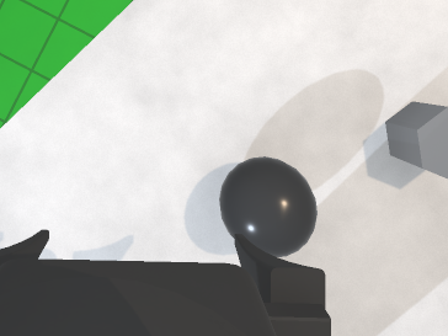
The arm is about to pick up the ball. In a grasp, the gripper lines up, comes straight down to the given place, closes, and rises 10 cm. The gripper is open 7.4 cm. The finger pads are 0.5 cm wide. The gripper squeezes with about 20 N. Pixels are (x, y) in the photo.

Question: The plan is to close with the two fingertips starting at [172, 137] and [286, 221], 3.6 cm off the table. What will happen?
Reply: A finger hits the ball on the way in.
